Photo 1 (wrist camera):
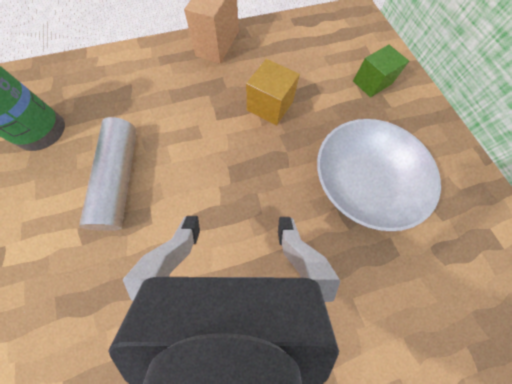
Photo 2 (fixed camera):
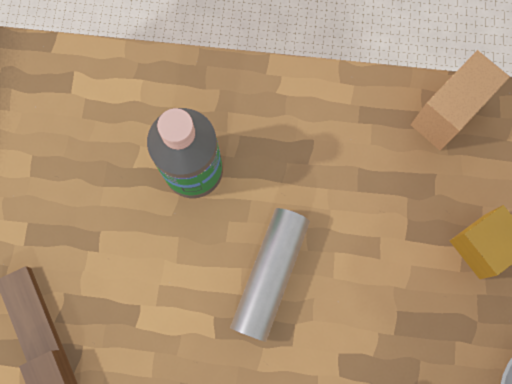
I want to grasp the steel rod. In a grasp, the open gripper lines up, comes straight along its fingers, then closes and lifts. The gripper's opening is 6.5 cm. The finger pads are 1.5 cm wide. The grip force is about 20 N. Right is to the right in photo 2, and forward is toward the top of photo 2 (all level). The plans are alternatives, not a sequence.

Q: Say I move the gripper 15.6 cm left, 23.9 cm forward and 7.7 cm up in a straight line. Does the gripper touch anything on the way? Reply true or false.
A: true

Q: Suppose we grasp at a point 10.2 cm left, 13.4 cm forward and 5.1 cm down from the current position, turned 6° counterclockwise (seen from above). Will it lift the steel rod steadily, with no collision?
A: Yes.

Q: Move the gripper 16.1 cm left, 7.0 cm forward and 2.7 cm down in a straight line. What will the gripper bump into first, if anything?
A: Nothing

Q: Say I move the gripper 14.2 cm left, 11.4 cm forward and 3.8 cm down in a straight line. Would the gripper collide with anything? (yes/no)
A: yes
